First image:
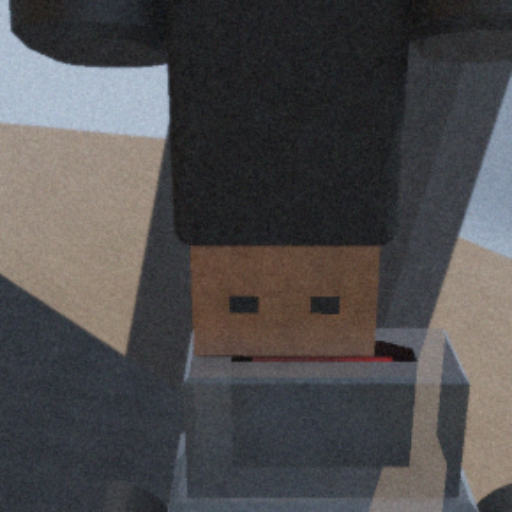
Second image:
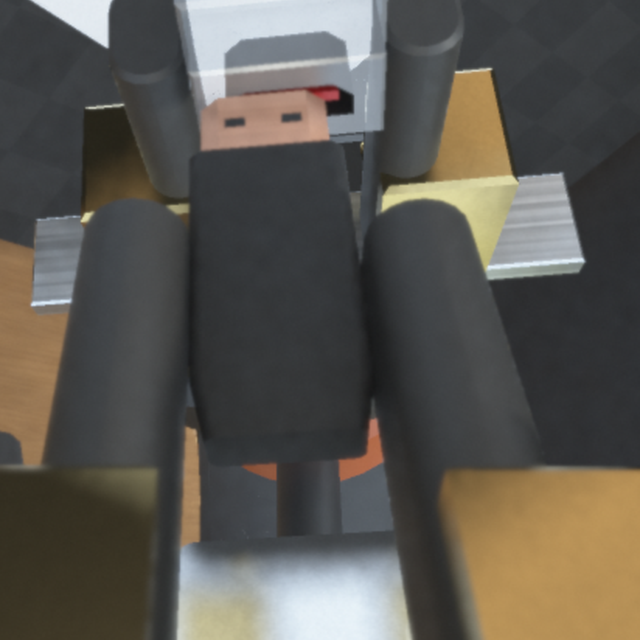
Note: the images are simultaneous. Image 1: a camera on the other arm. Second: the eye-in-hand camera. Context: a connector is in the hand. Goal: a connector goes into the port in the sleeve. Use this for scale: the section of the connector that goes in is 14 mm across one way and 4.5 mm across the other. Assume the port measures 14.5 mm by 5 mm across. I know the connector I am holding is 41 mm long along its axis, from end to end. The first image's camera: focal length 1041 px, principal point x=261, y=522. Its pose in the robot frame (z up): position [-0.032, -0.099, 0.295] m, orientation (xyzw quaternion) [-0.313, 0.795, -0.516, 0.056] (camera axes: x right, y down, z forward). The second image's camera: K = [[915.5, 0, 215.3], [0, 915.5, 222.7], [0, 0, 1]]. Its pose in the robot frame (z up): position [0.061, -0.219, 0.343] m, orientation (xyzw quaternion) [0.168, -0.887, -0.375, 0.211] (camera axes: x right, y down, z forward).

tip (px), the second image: x=262, y=106
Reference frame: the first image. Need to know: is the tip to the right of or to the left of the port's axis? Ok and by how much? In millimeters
left, 3 mm
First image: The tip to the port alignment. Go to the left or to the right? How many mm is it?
right, 3 mm
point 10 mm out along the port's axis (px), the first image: x=326, y=224
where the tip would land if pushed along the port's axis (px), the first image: x=283, y=350
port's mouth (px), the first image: x=322, y=351
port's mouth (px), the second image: x=289, y=104
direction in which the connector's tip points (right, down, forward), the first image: [0.00, 0.87, 0.49]
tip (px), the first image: x=283, y=348
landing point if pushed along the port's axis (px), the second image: x=262, y=106
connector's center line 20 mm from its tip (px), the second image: x=272, y=248
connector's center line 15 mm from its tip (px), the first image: x=285, y=151
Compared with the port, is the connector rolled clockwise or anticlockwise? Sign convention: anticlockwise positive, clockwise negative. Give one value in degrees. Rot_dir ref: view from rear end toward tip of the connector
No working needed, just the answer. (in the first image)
-0.6
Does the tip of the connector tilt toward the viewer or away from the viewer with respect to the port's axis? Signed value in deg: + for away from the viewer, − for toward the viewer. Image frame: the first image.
0.0
